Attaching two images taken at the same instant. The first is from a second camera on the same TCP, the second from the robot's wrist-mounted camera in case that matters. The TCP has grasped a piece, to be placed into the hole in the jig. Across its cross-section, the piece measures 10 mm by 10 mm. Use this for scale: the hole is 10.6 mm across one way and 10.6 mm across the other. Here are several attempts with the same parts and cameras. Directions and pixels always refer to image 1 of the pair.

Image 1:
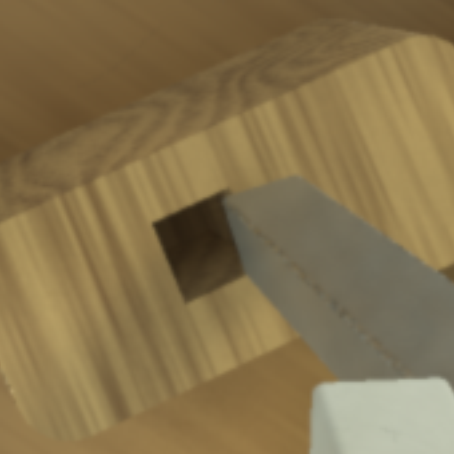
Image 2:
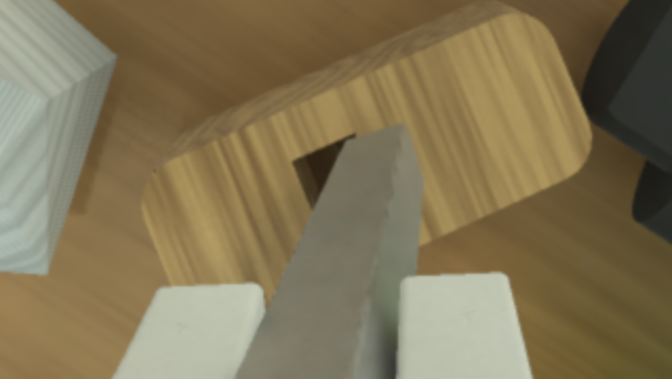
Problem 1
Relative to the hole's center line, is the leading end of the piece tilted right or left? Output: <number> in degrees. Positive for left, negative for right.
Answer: -6

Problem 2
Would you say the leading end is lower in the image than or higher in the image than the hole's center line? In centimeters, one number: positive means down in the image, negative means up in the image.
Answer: -0.3

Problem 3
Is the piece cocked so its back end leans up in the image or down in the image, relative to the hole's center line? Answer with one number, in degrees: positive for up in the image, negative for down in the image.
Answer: 0

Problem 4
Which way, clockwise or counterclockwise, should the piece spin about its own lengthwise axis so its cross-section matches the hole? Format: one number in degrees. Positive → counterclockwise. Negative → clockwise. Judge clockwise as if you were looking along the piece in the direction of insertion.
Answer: 5

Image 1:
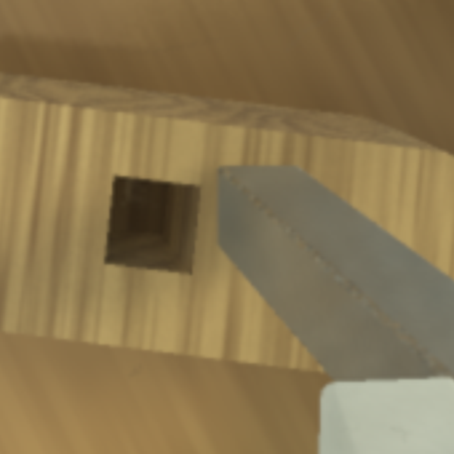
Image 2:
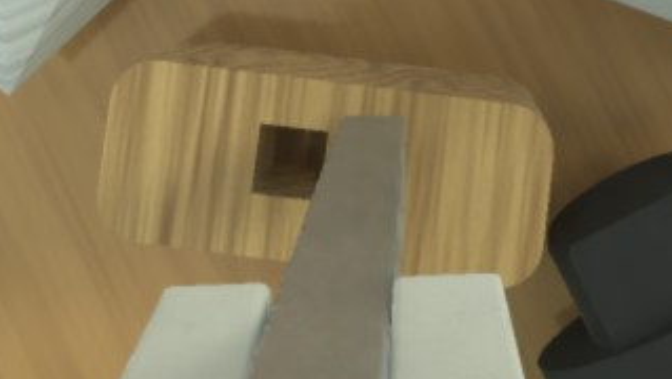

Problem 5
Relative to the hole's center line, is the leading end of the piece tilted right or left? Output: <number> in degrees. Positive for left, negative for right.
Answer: 1

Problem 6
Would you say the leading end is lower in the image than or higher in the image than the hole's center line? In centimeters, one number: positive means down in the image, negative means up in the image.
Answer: -0.2

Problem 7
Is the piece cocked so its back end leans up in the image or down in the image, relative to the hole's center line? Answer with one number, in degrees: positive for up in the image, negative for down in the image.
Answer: -2

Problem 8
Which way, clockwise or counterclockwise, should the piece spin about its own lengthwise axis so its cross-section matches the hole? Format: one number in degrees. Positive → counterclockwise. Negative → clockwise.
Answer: -7
